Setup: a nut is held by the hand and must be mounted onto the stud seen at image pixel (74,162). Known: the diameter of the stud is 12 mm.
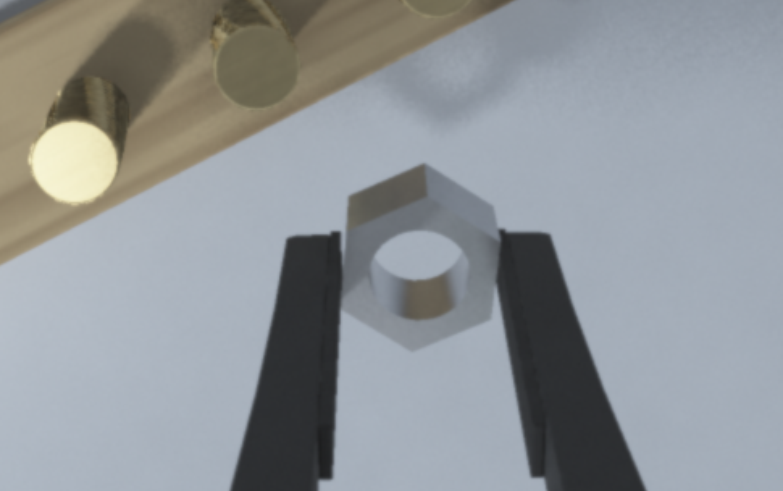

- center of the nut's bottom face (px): x=417, y=237
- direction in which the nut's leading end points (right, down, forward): [0.01, -0.33, 0.94]
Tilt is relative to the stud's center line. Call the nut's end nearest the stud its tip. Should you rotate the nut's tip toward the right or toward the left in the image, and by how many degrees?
Toward the left, 9°
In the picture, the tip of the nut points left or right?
right
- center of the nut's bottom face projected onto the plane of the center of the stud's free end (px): x=410, y=224
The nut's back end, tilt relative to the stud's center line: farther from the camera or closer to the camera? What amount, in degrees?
farther, 8 degrees
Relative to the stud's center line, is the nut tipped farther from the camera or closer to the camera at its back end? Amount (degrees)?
farther, 8 degrees
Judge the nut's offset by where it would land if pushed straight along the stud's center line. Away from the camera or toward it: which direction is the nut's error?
Away from the camera.
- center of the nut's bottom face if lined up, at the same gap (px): x=70, y=174
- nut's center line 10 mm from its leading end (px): x=419, y=275
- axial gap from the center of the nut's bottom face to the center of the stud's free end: 6 mm
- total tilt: 12 degrees
